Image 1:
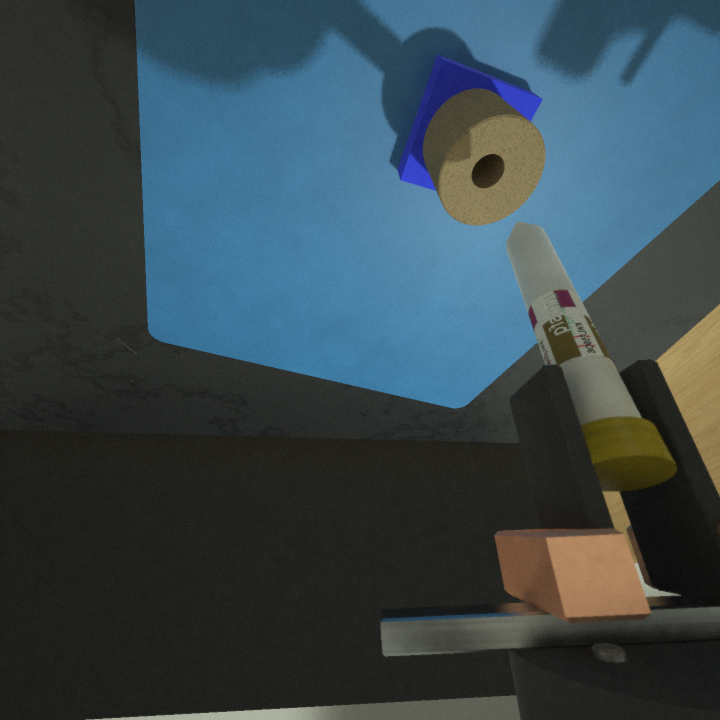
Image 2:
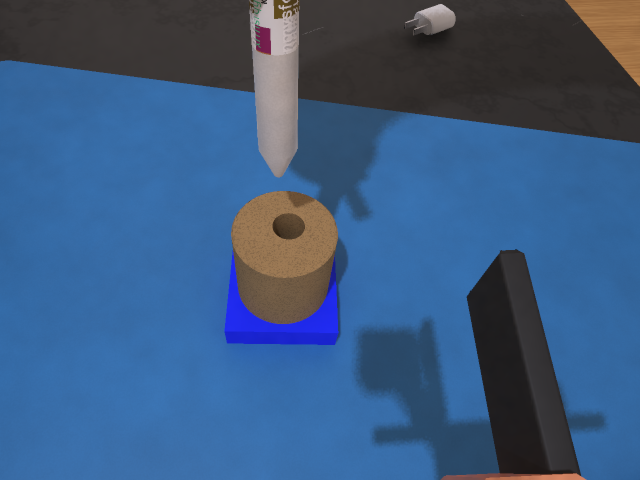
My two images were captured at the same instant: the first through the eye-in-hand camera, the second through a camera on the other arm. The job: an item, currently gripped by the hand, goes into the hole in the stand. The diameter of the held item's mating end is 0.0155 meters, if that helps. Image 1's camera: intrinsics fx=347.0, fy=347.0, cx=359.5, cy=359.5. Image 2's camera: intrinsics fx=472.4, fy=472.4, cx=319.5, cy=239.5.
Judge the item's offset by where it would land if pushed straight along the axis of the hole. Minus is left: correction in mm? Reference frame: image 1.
-3.3 mm

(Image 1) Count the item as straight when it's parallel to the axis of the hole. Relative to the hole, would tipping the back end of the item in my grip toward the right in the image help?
Yes

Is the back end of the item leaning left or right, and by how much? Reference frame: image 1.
Left, 7°

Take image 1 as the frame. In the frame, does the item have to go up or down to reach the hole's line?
It has to go up in the frame.

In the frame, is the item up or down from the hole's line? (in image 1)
It's down from the line in the frame.

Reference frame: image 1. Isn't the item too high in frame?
No
